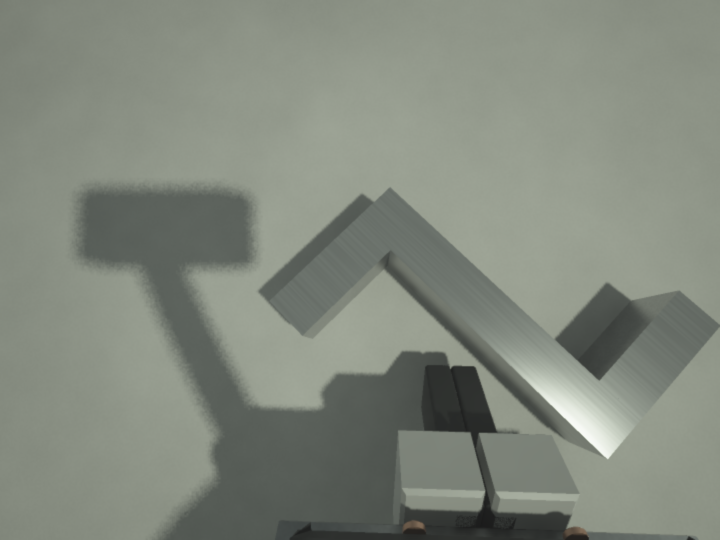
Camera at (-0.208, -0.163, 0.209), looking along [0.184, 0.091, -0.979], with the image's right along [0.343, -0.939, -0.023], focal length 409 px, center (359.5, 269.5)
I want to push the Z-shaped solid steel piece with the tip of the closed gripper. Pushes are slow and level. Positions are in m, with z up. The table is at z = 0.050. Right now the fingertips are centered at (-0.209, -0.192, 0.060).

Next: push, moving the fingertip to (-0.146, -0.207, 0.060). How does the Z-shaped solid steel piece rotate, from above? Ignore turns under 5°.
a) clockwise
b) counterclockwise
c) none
b
